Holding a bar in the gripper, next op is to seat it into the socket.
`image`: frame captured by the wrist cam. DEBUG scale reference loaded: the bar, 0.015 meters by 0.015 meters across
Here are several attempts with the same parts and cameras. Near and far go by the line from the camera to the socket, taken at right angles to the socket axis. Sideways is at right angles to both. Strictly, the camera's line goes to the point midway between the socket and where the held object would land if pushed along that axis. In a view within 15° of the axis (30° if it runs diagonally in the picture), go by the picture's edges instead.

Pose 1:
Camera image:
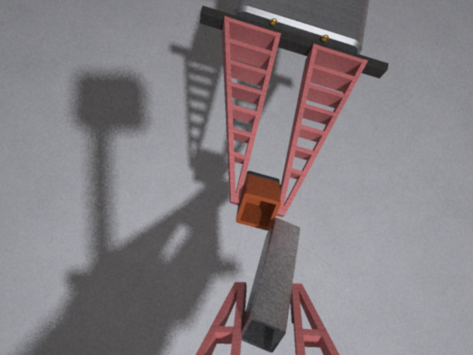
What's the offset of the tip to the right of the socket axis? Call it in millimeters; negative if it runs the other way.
13.5
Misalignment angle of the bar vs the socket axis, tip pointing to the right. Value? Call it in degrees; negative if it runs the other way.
9
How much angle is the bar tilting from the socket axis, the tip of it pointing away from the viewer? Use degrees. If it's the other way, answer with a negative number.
1
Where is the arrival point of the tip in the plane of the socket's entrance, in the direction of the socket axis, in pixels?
[282, 230]
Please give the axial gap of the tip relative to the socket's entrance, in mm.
1.5

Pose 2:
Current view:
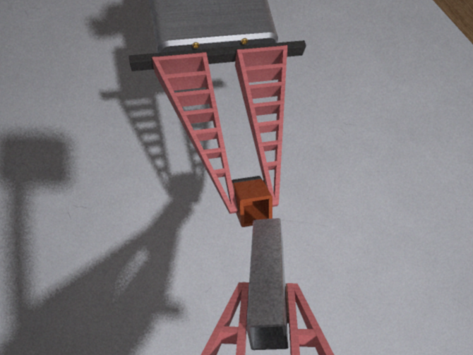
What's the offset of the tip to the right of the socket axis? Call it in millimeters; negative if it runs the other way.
1.2
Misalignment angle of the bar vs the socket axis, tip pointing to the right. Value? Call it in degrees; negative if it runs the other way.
16
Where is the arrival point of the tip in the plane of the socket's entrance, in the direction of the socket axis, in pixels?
[257, 209]
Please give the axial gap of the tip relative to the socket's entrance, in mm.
21.3

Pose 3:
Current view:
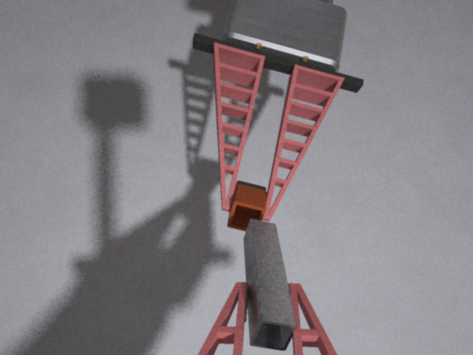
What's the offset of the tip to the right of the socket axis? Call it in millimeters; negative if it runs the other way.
8.3
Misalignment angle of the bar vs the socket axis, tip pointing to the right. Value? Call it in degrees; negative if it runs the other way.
-5
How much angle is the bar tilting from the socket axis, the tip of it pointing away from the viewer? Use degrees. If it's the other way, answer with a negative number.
2
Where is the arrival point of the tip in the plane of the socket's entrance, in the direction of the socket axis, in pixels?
[260, 211]
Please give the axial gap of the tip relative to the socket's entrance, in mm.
20.4

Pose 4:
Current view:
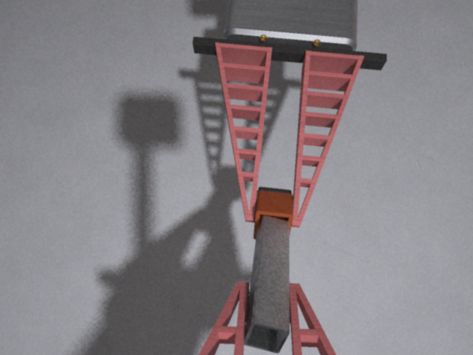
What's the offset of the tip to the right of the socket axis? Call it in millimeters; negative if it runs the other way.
0.0
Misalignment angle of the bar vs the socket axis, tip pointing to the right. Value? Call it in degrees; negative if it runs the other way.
2
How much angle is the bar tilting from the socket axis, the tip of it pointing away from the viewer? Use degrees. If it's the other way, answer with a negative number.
-1
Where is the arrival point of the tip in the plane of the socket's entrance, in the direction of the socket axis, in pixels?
[272, 227]
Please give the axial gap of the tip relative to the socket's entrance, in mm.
1.2

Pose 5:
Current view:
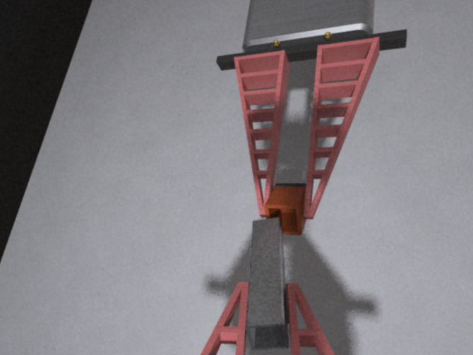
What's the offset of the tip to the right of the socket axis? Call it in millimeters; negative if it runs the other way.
-5.5
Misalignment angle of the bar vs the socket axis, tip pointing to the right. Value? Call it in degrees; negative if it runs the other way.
-14
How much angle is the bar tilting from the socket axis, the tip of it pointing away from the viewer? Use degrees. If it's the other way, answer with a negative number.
5
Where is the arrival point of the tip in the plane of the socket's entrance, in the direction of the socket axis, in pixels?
[272, 219]
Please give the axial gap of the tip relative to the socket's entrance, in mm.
10.3

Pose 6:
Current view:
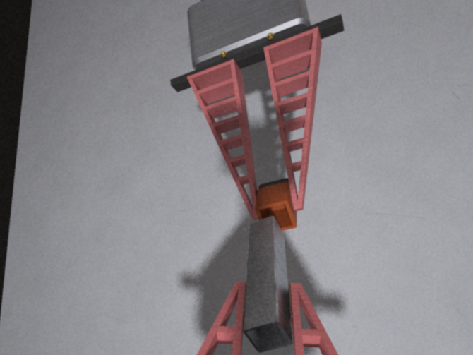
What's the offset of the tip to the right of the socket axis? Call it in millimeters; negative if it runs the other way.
-4.4
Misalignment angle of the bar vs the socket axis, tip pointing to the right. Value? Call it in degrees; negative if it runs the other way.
-5
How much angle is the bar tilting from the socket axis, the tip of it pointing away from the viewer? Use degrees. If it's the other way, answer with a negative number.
2
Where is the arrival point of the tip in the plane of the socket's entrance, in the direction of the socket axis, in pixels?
[268, 215]
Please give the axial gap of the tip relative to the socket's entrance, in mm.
13.4

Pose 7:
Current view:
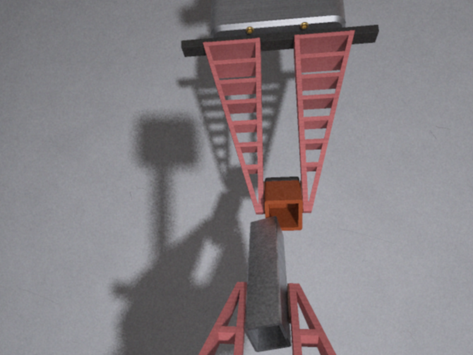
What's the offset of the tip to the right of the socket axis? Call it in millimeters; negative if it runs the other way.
-9.3
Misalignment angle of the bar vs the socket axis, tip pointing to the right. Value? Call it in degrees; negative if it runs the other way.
0
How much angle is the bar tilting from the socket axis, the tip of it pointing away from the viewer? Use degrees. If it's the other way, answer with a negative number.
0
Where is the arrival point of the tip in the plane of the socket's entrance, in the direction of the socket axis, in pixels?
[267, 227]
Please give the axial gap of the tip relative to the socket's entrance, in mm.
1.5

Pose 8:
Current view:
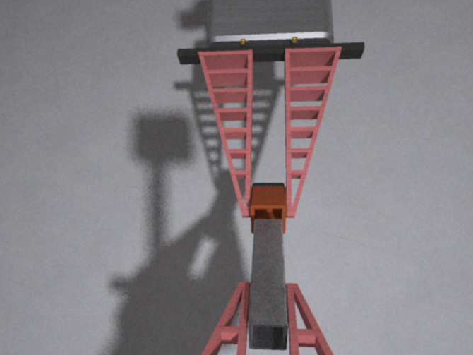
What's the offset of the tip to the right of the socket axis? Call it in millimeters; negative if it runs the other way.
0.0
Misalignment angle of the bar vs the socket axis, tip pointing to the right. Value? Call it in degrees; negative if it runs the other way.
0
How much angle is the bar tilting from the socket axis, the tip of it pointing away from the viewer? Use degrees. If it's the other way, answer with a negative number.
0
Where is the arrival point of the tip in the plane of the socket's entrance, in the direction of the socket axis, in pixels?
[268, 220]
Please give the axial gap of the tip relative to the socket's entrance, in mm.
9.7
